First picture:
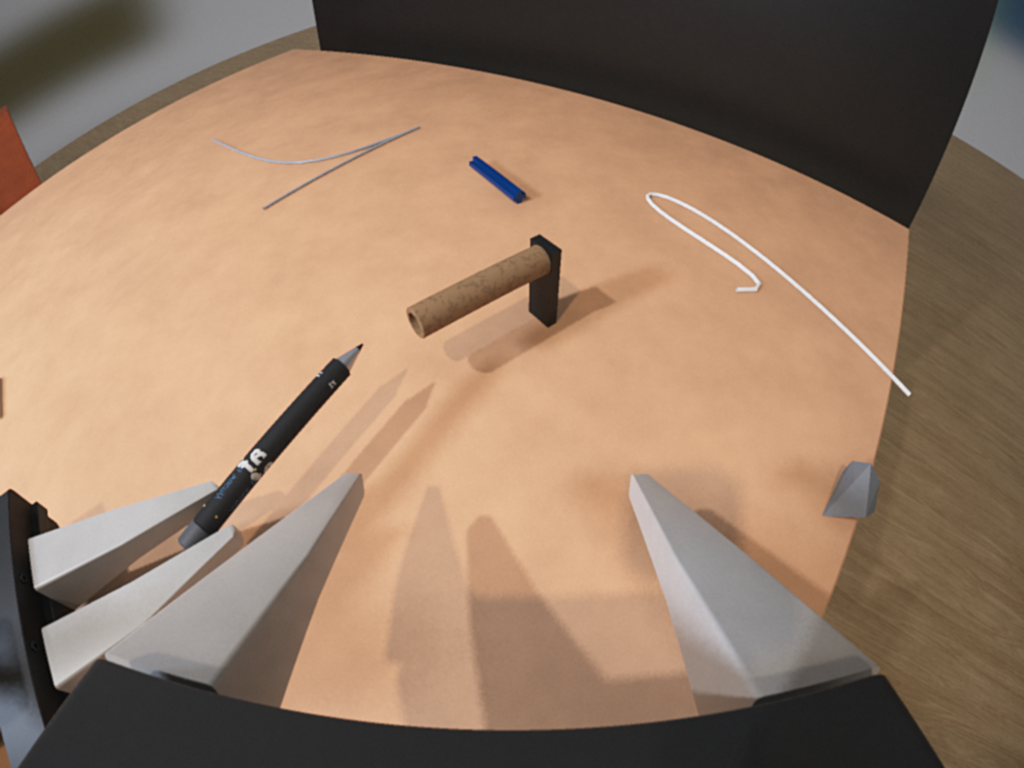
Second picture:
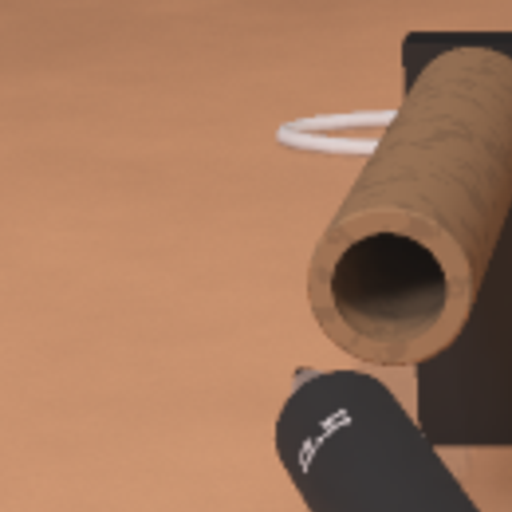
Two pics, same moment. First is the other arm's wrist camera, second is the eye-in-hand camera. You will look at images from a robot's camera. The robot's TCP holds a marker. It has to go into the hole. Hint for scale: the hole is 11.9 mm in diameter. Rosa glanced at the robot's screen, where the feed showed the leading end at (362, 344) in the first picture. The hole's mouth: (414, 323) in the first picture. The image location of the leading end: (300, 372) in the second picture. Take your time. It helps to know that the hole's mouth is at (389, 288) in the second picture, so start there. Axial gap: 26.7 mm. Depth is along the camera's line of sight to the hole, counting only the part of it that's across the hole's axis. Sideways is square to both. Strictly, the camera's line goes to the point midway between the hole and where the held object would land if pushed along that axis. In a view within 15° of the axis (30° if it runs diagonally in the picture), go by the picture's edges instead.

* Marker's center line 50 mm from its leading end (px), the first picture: (292, 420)
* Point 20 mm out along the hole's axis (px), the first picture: (378, 342)
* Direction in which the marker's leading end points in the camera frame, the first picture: [0.50, -0.70, 0.51]
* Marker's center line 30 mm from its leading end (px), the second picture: (377, 489)
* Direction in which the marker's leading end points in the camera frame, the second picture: [-0.37, -0.31, 0.87]
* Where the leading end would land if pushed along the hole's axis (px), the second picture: (345, 289)
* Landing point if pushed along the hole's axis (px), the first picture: (410, 318)
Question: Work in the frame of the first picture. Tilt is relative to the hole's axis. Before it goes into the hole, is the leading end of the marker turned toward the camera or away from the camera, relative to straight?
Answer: away
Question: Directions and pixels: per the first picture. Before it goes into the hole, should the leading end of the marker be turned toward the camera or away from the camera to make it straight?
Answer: toward
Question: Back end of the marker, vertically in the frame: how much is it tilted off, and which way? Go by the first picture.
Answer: 17°, down
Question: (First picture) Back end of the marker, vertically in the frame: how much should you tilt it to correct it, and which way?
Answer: 17°, up
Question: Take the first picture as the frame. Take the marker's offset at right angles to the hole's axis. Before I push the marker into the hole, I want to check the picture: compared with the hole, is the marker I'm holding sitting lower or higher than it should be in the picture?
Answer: higher
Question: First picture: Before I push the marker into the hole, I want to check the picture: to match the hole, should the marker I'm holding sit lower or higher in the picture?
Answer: lower
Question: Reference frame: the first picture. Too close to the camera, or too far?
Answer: Too far.
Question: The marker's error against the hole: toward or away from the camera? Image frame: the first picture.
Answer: Away
